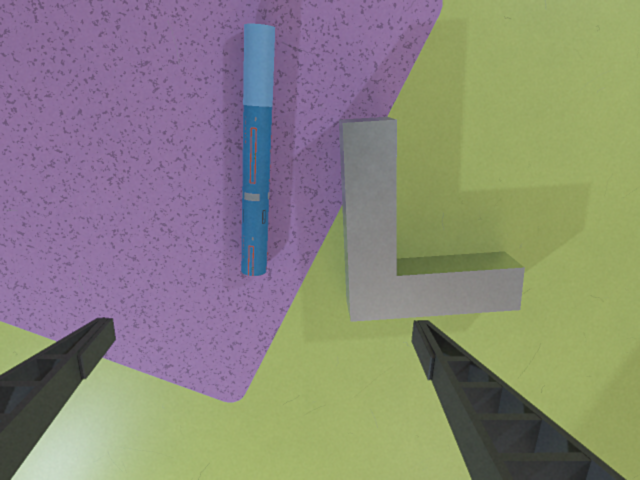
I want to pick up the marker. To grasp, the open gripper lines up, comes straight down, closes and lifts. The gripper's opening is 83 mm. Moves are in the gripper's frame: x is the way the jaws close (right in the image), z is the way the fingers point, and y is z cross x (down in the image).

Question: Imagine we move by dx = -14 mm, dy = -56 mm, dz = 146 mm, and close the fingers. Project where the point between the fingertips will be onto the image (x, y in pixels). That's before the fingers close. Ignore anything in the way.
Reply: (261, 102)

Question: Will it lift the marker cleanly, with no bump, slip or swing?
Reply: Yes

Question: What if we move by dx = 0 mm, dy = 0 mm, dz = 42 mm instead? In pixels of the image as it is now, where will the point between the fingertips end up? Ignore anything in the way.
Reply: (275, 270)

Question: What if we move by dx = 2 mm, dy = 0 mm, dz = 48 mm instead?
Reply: (280, 264)

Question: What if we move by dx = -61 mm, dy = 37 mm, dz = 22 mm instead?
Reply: (98, 387)

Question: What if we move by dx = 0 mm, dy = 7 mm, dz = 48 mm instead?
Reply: (276, 280)
